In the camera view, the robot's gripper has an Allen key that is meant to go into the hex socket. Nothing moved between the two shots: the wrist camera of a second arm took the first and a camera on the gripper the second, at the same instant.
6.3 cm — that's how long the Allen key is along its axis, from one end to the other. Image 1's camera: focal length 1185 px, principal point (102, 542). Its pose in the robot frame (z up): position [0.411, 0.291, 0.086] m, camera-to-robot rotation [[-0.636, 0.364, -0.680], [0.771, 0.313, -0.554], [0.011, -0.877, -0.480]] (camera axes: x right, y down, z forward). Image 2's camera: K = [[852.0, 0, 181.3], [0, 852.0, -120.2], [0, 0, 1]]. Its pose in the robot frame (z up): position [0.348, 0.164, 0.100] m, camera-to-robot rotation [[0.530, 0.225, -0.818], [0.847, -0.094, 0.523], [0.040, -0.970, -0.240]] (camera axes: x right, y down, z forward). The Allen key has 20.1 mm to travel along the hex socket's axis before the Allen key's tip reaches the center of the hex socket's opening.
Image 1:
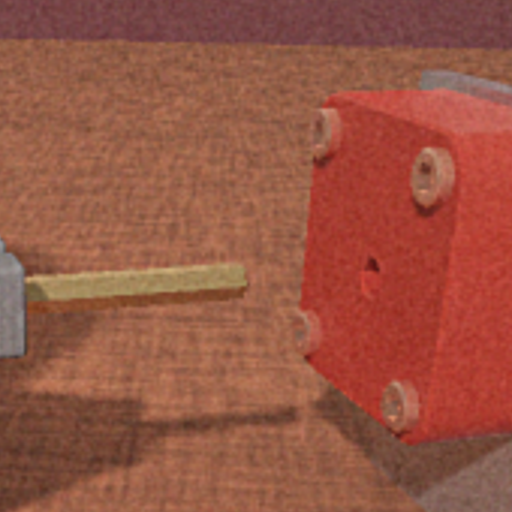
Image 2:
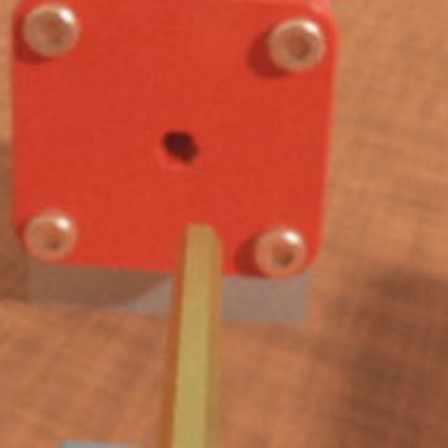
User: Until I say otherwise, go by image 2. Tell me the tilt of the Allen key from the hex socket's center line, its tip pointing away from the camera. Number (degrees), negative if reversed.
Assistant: 0
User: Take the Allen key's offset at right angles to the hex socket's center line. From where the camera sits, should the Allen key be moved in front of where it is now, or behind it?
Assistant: behind
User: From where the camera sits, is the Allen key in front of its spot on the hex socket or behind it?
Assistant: in front
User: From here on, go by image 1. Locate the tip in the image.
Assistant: (242, 280)
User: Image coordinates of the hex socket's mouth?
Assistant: (369, 277)
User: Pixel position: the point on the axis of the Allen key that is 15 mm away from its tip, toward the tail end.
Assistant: (131, 288)
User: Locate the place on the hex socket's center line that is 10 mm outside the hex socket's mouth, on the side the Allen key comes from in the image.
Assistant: (302, 282)
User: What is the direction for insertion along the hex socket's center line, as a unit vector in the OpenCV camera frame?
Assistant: [0.96, -0.12, 0.24]
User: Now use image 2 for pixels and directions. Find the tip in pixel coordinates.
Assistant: (199, 240)
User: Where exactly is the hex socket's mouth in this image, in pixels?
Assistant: (177, 150)
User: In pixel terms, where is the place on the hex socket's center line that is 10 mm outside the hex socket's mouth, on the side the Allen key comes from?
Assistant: (172, 196)
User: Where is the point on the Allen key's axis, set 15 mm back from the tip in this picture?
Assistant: (193, 350)
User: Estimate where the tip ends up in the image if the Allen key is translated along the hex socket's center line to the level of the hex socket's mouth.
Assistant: (204, 139)
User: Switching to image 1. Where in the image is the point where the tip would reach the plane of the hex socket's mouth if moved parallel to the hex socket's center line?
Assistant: (383, 271)
